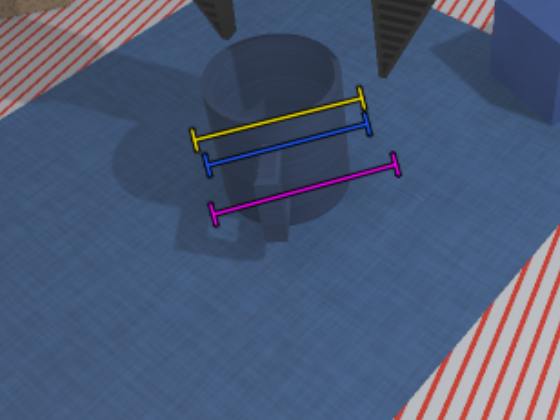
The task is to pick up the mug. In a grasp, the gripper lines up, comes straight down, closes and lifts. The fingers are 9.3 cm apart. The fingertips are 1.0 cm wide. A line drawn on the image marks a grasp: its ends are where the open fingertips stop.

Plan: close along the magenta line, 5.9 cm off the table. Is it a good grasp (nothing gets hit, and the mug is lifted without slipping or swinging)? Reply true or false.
false
